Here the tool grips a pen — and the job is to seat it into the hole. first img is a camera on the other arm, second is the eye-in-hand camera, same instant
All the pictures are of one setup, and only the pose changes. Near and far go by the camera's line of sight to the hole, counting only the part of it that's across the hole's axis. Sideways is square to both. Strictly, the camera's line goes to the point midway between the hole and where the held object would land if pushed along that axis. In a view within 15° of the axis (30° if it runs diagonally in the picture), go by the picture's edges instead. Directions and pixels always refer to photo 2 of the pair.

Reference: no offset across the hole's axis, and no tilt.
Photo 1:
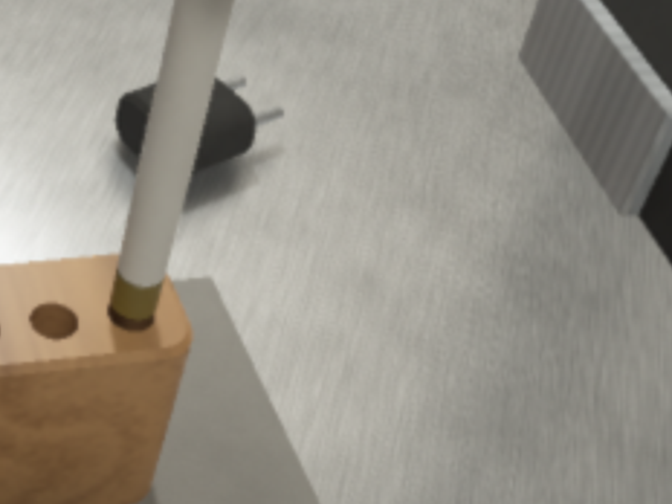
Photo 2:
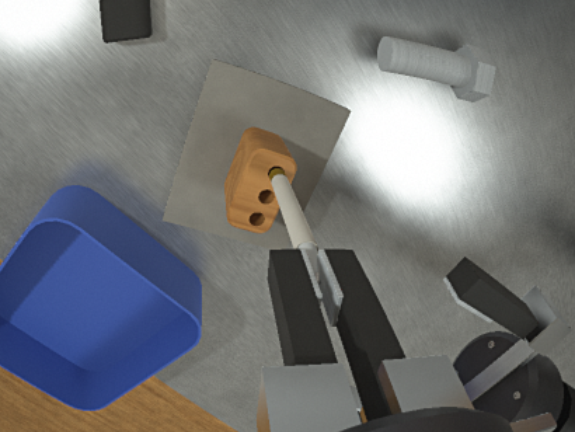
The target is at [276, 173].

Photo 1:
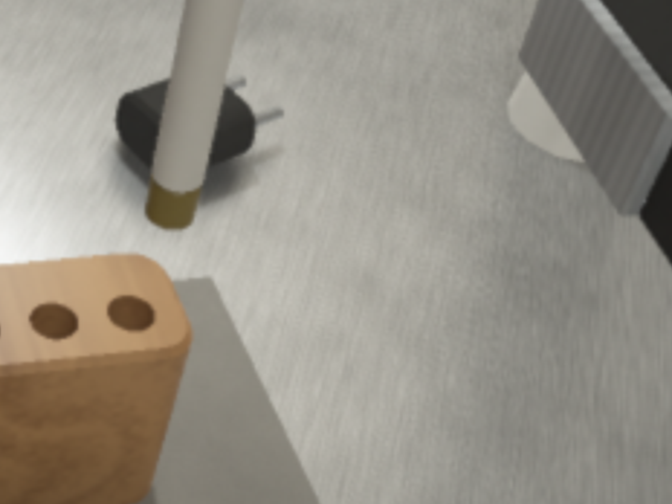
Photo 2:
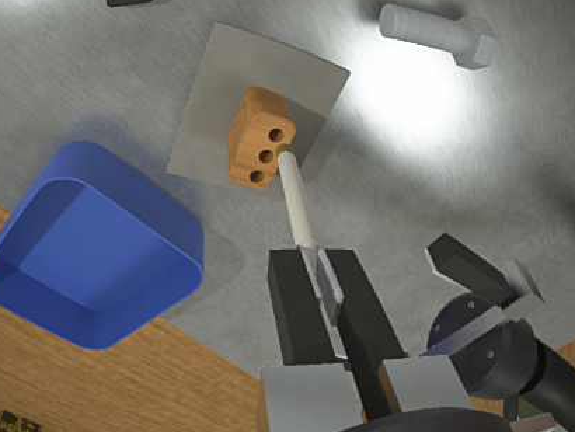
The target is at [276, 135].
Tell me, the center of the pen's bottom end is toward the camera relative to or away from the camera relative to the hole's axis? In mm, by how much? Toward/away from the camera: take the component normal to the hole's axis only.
toward, 3 mm
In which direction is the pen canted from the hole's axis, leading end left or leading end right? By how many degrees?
right, 2 deg
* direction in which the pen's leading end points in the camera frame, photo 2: [-0.01, -0.77, 0.64]

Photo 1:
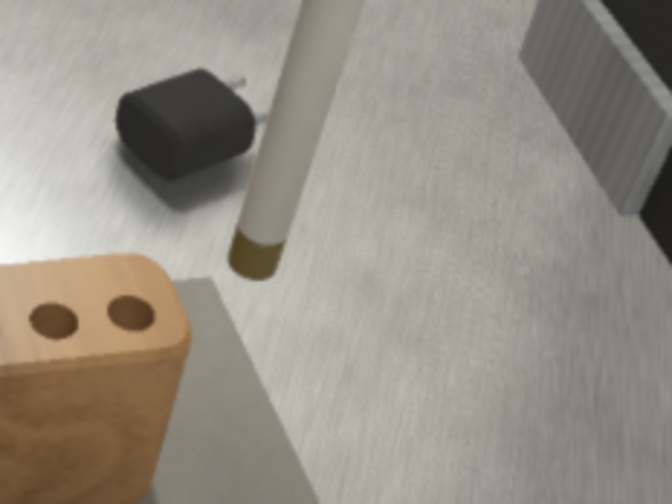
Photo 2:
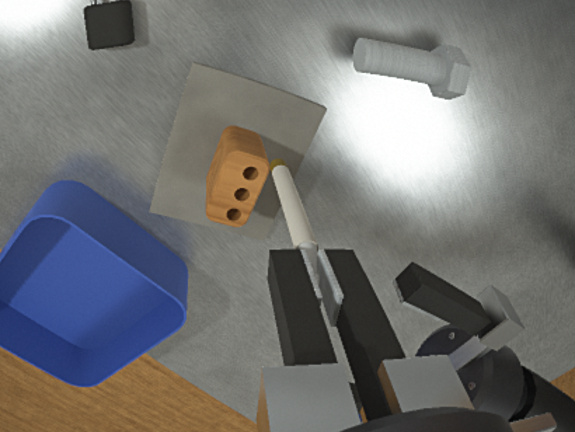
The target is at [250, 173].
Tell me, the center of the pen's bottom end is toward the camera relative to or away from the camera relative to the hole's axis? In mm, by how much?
toward, 11 mm
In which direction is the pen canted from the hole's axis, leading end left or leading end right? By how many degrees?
0 deg
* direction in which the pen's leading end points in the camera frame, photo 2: [-0.04, -0.70, 0.72]

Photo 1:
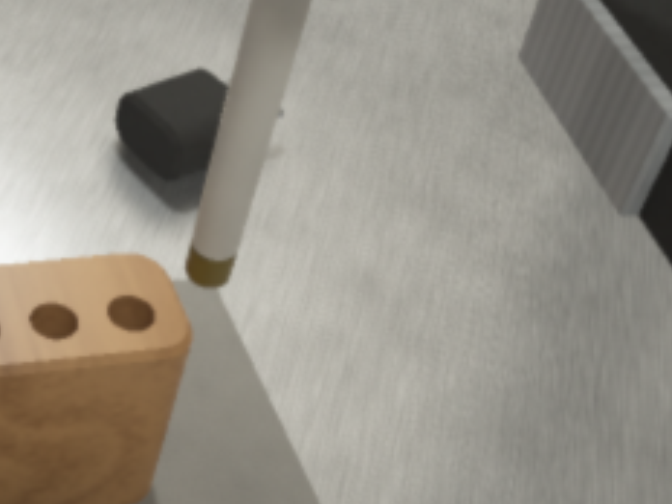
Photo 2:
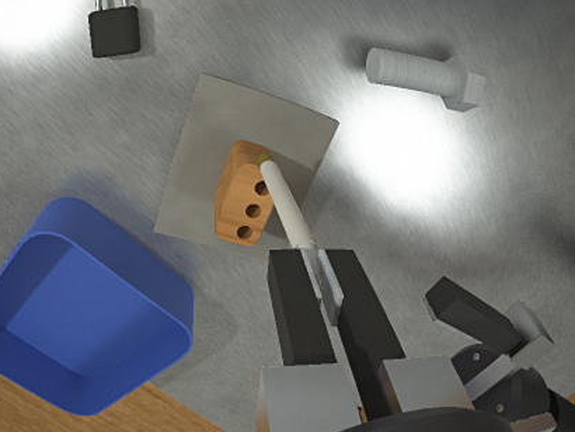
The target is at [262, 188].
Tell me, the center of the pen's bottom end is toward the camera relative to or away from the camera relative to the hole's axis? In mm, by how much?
toward, 20 mm
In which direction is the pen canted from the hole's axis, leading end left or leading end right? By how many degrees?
left, 3 deg
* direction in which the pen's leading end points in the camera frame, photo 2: [-0.13, -0.72, 0.68]

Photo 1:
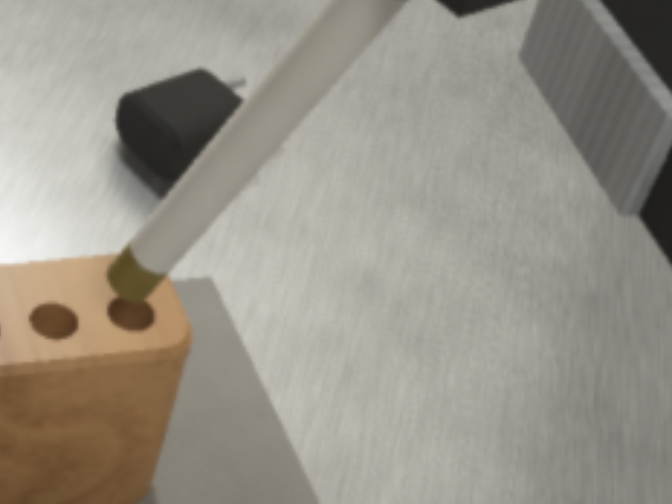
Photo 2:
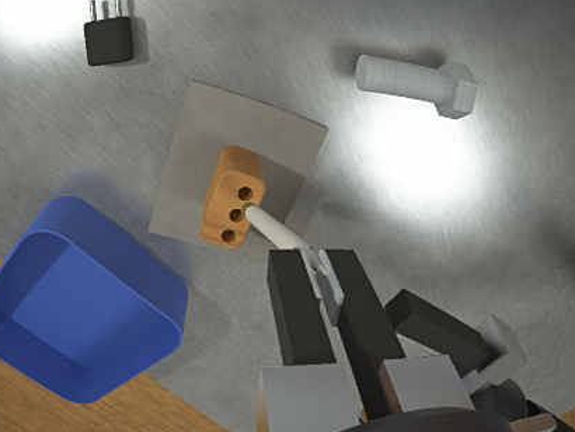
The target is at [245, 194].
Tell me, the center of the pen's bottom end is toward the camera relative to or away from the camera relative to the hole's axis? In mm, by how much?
away, 5 mm
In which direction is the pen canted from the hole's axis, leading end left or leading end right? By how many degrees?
left, 15 deg
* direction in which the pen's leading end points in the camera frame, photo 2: [-0.23, -0.43, 0.87]

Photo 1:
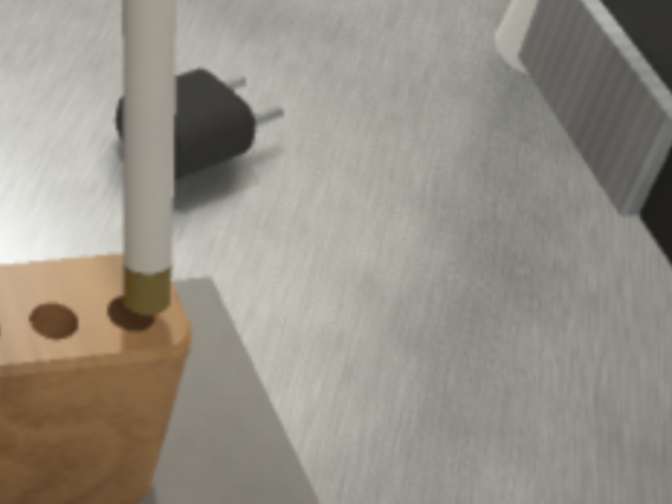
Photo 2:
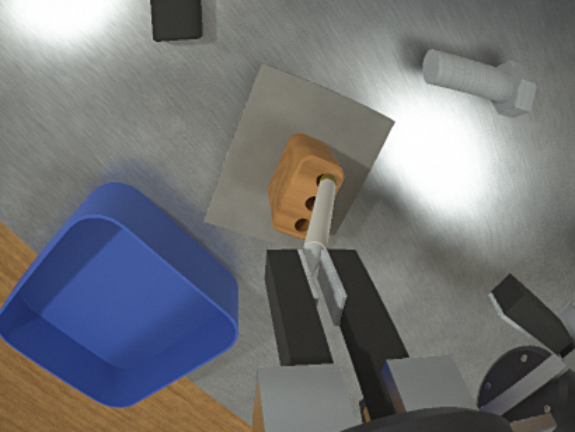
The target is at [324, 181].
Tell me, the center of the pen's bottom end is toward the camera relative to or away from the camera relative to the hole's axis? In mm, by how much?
toward, 1 mm
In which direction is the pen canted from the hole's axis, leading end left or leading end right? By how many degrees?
right, 13 deg
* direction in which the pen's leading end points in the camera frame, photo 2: [0.28, -0.61, 0.74]
